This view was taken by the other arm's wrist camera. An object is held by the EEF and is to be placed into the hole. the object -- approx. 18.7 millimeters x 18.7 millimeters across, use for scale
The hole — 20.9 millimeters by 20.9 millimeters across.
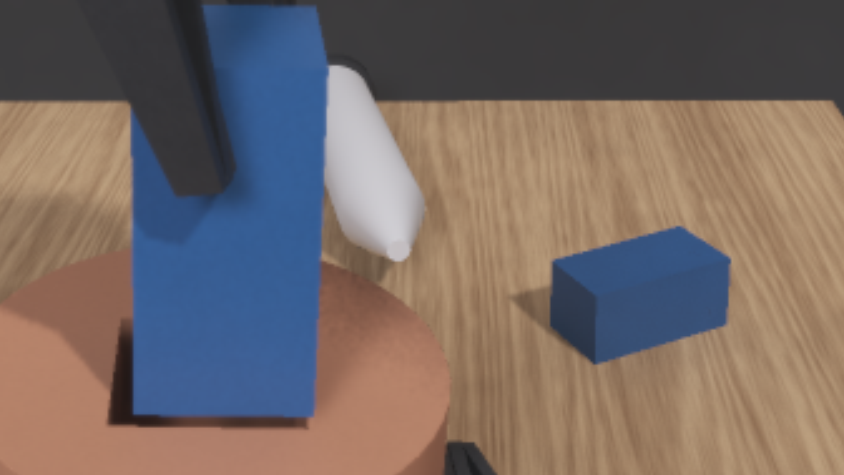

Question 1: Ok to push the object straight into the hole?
Not yet. Move the object 0.2 cm left. Then guide it straight in.

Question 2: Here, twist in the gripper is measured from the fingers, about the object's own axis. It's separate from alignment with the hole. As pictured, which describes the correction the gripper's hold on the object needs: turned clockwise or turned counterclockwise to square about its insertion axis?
It needs to be turned clockwise.
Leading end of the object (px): x=224, y=363
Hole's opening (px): x=208, y=369
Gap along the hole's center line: 0.1 cm
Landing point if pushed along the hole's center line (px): x=224, y=370
